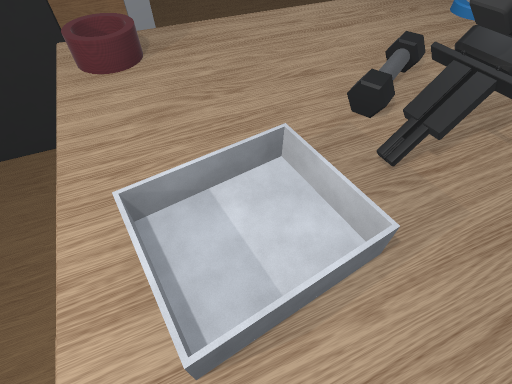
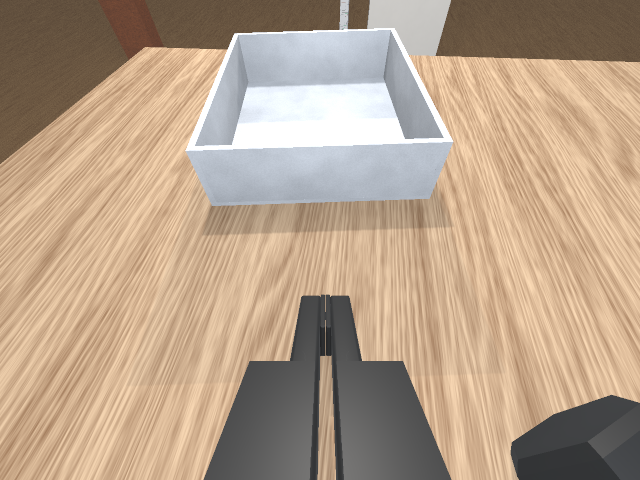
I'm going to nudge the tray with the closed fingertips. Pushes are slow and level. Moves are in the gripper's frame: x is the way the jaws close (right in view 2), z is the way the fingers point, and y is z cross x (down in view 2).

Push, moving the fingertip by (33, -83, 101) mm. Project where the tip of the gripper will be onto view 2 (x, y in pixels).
(369, 137)

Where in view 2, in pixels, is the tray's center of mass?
(317, 112)

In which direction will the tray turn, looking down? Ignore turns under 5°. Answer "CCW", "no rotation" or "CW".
CCW

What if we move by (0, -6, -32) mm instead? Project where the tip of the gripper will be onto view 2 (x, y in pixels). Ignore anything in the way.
(325, 336)

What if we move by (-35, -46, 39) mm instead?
(262, 199)

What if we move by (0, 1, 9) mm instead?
(325, 301)

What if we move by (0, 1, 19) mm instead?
(325, 291)
